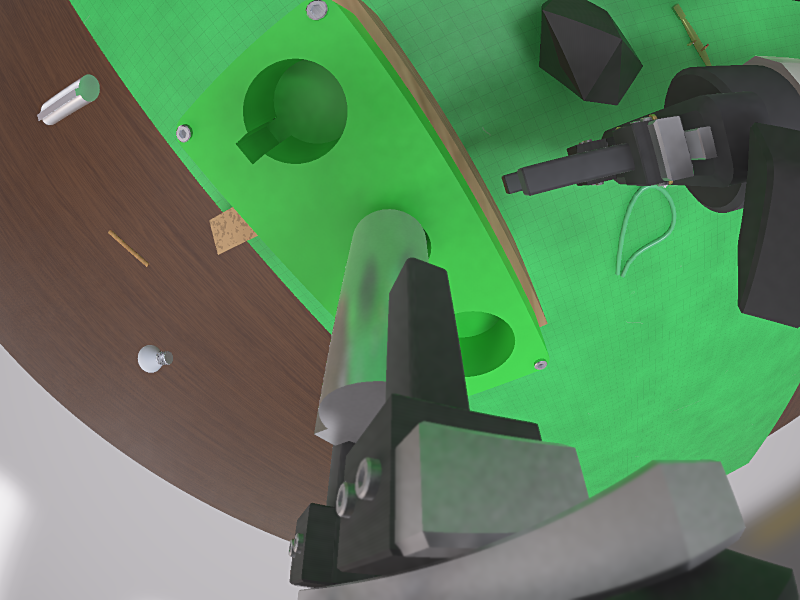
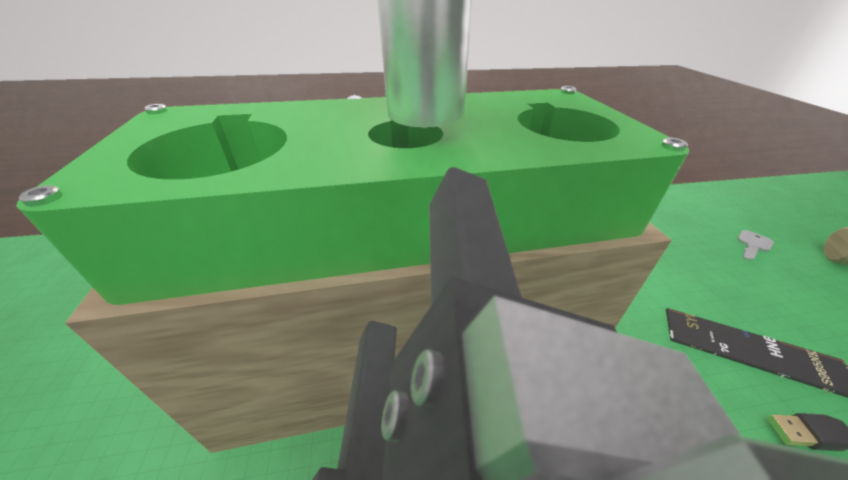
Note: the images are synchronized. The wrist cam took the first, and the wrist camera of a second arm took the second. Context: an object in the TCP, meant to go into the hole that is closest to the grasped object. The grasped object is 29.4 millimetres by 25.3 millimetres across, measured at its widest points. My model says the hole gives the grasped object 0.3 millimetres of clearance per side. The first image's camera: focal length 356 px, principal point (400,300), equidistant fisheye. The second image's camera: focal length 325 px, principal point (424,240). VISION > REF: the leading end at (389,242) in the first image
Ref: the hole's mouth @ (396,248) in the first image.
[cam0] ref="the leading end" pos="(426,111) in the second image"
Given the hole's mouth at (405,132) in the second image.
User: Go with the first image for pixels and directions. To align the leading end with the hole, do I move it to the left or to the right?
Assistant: Right
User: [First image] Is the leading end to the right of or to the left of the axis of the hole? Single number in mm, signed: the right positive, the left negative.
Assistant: -2.8
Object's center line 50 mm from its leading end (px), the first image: (384,351)
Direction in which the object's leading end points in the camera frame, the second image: [0.02, 0.74, 0.67]
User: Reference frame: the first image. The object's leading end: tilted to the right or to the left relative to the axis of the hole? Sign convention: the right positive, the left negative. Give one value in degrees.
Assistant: -3.1
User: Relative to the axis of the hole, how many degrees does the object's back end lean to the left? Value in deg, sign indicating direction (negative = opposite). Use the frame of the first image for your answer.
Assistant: -3.1
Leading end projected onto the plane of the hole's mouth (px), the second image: (425,133)
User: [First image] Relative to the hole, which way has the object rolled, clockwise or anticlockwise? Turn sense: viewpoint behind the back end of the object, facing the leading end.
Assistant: Anticlockwise
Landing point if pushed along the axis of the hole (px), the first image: (390,232)
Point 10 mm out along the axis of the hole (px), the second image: (405,102)
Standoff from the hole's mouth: 7.5 mm
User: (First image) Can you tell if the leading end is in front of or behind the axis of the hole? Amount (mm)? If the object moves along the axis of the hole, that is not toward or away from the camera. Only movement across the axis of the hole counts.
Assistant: In front, 6.3 mm
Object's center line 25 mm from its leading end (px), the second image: (424,20)
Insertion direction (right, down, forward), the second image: [-0.01, 0.77, 0.63]
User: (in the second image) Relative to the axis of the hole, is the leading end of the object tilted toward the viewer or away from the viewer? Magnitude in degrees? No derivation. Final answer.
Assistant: Away, 2.5 deg
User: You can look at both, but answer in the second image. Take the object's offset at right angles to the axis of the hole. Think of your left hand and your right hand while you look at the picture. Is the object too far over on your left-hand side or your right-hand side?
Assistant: It's too far over on the right-hand side.
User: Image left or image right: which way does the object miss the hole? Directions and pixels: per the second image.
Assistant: Image right
